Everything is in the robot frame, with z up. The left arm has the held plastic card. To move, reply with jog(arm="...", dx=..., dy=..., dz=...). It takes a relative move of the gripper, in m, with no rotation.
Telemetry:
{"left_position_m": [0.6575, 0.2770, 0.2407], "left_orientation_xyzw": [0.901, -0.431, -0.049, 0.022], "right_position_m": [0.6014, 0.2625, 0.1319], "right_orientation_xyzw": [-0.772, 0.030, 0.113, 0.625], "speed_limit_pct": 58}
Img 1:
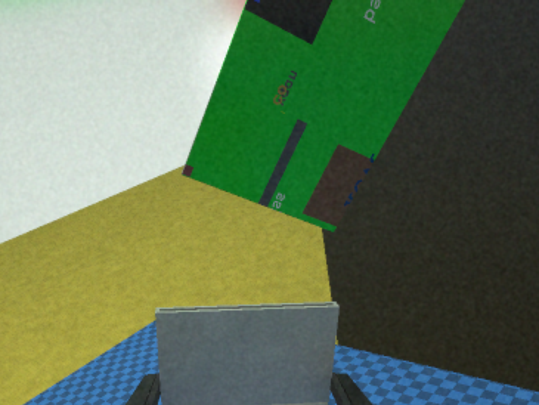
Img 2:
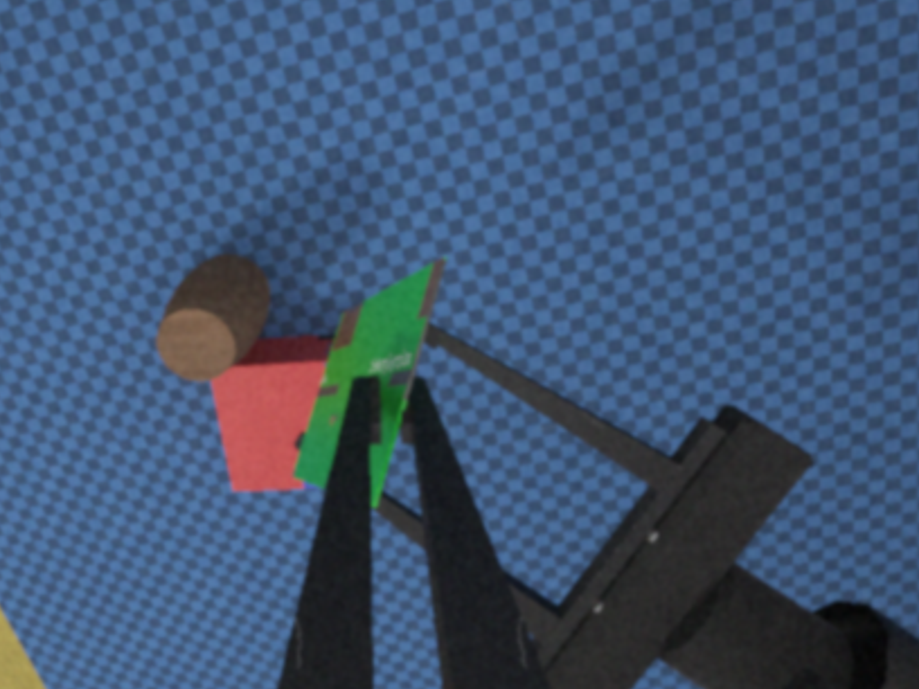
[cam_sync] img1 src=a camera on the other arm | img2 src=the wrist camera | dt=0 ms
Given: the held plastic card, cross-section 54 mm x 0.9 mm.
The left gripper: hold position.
jog(arm="left", dx=0.0000, dy=0.0000, dz=0.0000)
